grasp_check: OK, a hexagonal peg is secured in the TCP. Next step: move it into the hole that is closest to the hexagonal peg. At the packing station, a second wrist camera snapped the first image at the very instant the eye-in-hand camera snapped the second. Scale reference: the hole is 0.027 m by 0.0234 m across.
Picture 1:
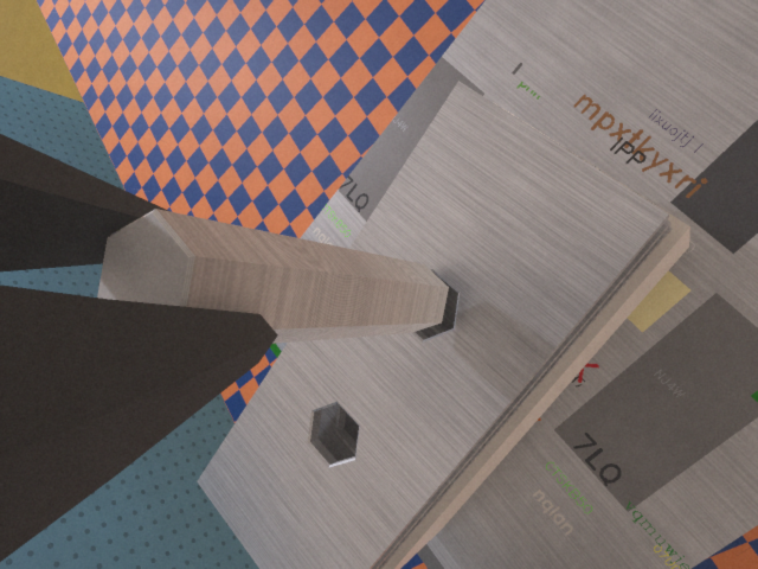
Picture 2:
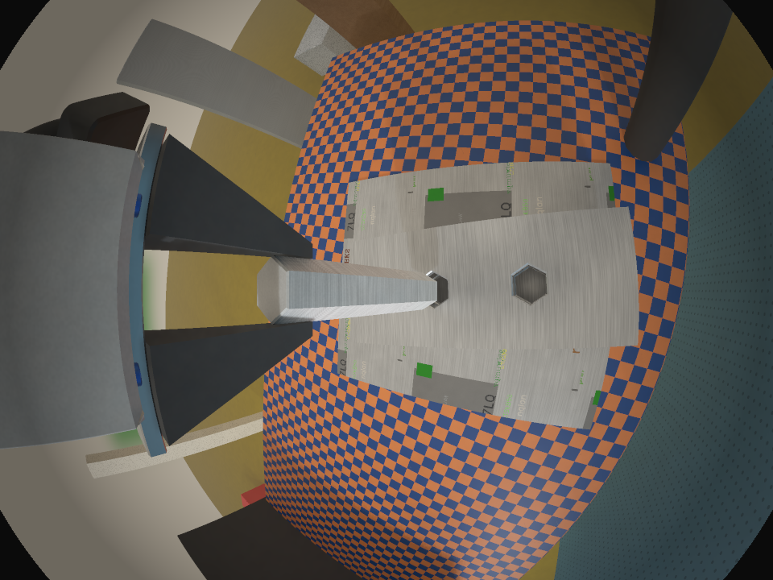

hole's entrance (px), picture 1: (427, 305)
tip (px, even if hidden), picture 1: (417, 298)
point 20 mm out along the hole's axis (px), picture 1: (404, 306)
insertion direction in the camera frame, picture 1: [0.49, 0.02, 0.87]
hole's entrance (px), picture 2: (432, 289)
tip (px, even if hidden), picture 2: (423, 291)
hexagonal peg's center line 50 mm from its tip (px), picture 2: (382, 290)
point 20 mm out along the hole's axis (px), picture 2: (421, 289)
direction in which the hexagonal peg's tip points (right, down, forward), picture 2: [0.57, 0.01, 0.82]
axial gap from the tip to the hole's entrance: 10.8 mm
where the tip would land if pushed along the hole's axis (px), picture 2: (429, 291)
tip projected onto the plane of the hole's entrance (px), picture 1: (429, 298)
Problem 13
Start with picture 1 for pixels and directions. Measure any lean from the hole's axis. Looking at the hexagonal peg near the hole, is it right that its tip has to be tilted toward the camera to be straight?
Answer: Yes
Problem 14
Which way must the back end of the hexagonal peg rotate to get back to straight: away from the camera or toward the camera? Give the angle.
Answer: Away from the camera, 2°
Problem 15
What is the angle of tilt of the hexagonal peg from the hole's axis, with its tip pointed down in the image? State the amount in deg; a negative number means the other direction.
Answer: 2
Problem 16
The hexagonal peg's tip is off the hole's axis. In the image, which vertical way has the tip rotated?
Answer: Down
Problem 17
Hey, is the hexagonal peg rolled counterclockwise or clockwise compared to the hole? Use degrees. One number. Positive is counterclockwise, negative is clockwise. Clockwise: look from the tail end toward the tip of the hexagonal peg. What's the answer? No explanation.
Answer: -3
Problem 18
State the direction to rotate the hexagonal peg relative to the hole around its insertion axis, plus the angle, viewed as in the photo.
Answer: counterclockwise, 3°
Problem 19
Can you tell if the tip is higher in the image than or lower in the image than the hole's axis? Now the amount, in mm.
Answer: higher, 2.8 mm
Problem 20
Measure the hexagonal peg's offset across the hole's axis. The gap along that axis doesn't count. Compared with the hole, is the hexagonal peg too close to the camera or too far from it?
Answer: Too close
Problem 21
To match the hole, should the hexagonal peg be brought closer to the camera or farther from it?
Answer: Farther
